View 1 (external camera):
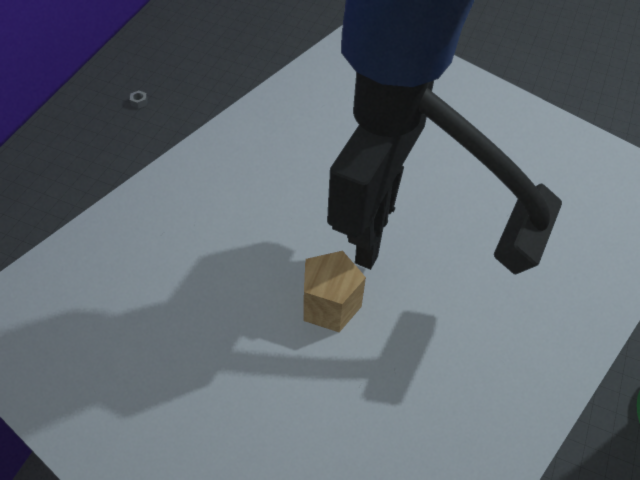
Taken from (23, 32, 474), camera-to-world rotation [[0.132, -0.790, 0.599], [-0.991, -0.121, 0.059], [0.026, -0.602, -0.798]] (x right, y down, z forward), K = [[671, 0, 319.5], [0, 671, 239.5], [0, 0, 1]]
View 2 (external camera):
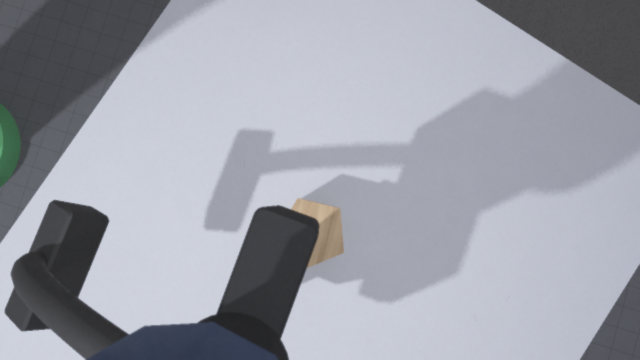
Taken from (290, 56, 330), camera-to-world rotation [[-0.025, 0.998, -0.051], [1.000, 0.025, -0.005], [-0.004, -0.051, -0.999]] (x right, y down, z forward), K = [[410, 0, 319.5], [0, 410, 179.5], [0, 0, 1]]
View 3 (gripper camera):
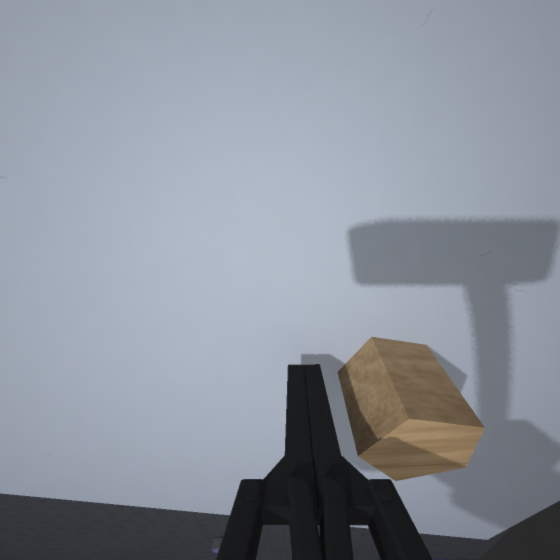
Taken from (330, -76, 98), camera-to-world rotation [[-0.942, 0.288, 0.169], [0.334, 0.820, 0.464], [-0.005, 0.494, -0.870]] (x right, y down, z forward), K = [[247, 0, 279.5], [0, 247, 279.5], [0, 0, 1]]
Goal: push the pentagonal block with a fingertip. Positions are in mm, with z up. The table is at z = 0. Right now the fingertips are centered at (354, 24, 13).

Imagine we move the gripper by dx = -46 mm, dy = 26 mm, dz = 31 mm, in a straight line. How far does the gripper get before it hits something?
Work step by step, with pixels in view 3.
Path of the gripper's tip: (303, 374) to (433, 451)
Height above the table: 13 mm to 44 mm
After 16 mm, a finger hits the pentagonal block at (365, 450).
Answer: About 16 mm

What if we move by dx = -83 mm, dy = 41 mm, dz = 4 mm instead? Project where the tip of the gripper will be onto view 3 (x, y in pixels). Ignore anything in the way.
(483, 395)
